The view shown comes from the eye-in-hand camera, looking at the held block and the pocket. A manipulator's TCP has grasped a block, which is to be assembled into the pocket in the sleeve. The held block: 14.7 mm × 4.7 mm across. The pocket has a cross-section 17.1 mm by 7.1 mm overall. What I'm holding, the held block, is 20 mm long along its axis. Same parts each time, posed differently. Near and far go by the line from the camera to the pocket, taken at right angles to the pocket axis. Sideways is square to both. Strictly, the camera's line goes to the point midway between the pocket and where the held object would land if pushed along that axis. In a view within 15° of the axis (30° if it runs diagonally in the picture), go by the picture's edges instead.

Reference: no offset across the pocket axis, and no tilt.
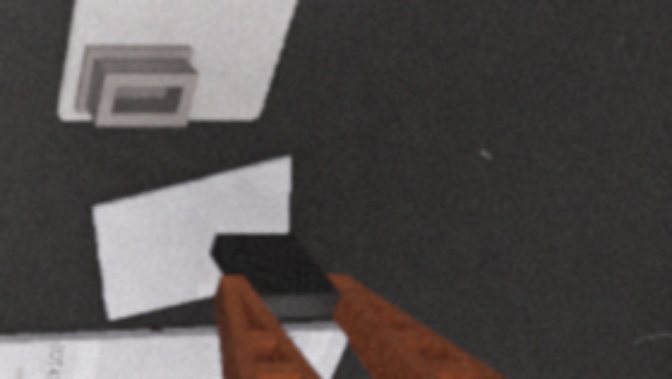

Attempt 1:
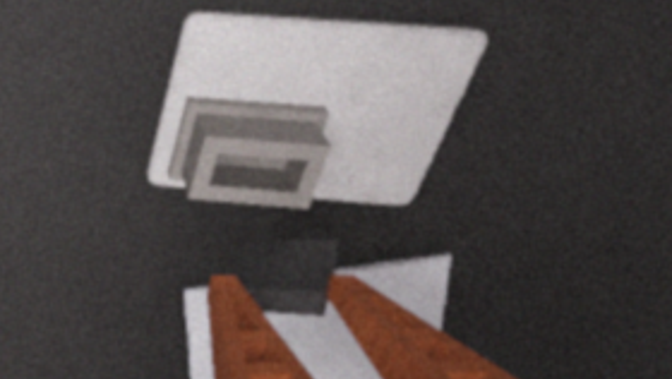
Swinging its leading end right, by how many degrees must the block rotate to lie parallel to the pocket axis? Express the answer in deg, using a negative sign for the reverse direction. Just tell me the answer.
-16

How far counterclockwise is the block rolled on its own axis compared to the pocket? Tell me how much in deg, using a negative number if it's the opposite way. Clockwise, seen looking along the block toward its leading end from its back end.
16

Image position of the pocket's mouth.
(257, 173)

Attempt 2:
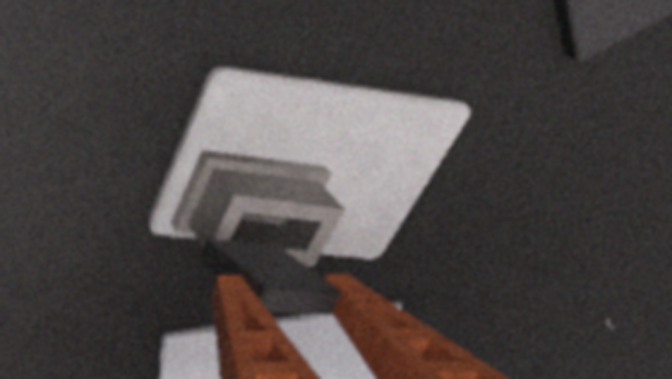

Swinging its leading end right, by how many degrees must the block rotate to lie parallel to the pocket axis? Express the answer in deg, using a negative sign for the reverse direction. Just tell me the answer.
11

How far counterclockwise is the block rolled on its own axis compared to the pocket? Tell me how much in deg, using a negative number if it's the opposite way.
0

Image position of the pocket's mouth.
(275, 232)

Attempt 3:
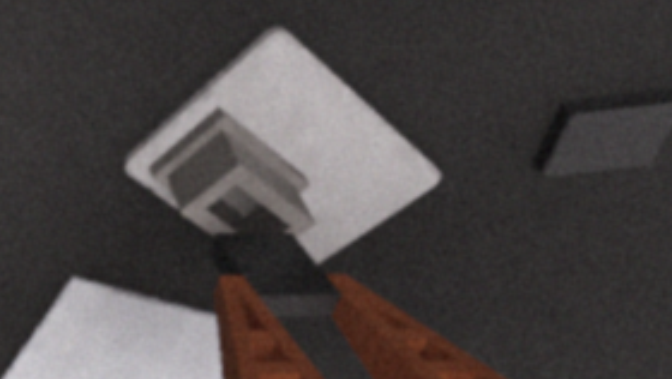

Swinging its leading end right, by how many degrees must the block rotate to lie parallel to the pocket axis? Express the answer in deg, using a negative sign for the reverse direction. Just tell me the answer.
7

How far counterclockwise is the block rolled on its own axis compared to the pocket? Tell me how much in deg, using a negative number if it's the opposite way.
34

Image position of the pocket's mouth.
(248, 217)

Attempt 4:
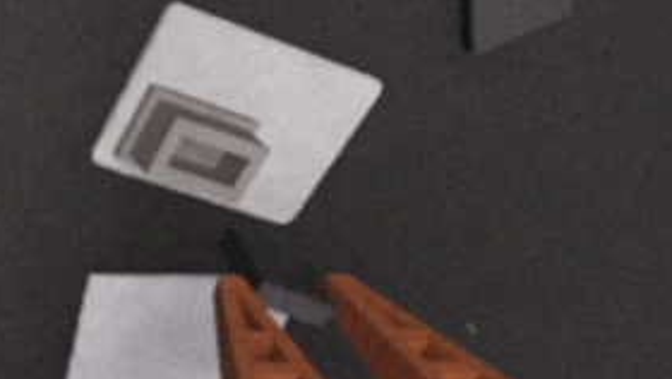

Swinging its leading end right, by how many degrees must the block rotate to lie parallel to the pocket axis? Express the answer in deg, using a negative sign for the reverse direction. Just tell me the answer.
-6

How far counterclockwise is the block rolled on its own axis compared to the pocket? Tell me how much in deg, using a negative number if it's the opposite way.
-1

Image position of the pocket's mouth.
(208, 162)
